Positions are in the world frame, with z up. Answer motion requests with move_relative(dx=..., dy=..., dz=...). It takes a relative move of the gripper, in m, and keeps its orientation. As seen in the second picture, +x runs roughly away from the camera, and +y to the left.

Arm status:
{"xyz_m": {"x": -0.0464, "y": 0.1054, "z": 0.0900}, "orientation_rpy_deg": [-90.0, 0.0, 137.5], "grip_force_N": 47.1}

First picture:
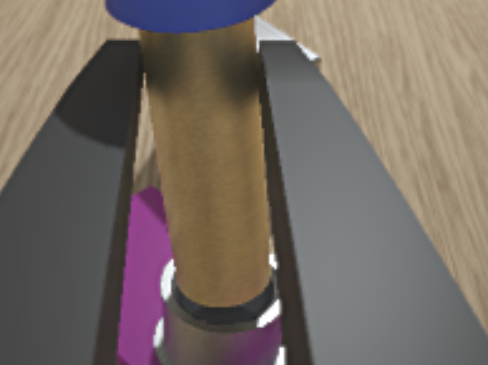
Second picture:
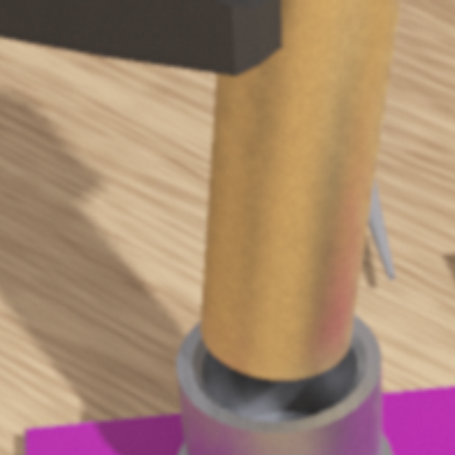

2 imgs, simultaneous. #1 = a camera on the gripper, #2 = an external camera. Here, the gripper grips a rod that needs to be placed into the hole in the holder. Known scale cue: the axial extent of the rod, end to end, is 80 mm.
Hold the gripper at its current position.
move_relative(dx=0.0000, dy=0.0000, dz=0.0000)
